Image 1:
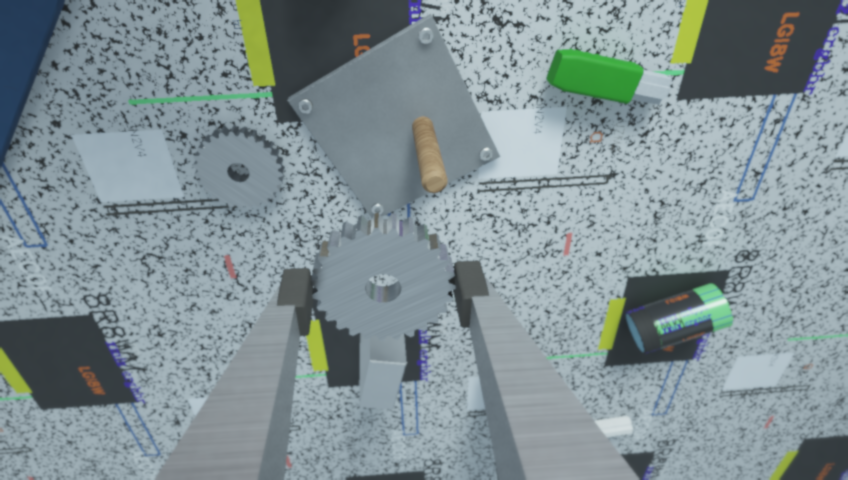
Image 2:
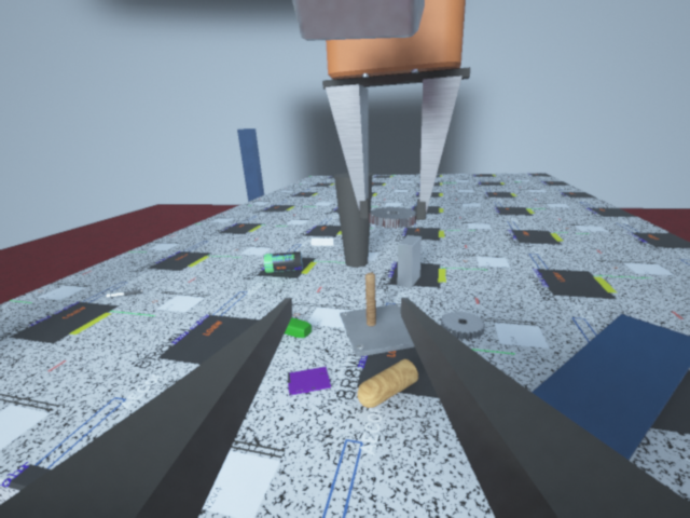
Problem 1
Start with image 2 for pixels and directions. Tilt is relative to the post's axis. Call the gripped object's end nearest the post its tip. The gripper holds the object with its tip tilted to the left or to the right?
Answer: The tip is tilted to the left.
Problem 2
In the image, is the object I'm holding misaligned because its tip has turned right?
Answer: No
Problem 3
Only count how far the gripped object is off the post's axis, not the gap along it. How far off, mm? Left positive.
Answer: -19.7 mm
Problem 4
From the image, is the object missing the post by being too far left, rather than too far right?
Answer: No
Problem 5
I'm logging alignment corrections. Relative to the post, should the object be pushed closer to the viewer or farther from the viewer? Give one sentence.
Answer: It should be pushed farther from the viewer.
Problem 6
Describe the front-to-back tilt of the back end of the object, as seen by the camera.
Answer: Leaning toward the camera
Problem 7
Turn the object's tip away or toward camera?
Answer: toward
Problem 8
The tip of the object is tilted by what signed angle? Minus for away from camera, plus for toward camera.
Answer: -1.7°
